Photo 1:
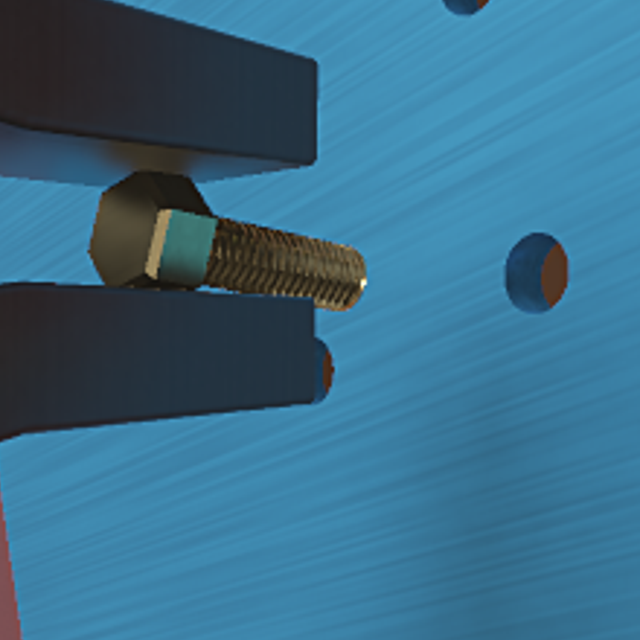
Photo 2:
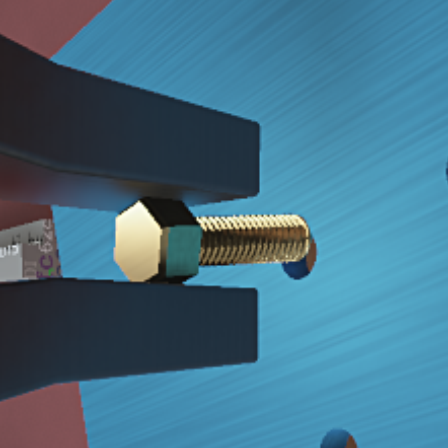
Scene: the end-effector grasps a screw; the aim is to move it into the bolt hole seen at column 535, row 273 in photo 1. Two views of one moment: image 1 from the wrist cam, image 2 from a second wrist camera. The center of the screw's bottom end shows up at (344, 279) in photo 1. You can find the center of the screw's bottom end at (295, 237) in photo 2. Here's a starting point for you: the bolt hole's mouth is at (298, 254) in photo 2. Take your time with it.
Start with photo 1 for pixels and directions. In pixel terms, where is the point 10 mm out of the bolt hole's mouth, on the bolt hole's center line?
(458, 267)

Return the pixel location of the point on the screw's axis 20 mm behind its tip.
(165, 241)

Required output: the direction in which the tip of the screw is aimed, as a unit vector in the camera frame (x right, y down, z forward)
[0.77, 0.10, 0.63]

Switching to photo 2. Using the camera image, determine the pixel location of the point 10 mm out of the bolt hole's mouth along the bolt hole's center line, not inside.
(244, 249)

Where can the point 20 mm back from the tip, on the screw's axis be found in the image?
(167, 243)

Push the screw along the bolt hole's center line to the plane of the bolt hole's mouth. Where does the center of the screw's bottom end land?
(360, 244)

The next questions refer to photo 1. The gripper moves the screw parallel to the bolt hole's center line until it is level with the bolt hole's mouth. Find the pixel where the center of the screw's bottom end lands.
(437, 285)

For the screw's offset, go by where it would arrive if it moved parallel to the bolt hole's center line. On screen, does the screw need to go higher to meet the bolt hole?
Yes

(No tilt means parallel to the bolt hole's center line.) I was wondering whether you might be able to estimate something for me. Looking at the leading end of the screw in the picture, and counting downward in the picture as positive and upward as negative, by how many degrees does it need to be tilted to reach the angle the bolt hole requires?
-6°

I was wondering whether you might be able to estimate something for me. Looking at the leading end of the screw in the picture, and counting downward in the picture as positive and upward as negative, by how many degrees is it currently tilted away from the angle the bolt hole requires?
+6°

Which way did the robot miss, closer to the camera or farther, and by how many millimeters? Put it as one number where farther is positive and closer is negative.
+11.3 mm

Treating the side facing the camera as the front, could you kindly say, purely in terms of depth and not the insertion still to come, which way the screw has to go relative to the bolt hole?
Toward the front
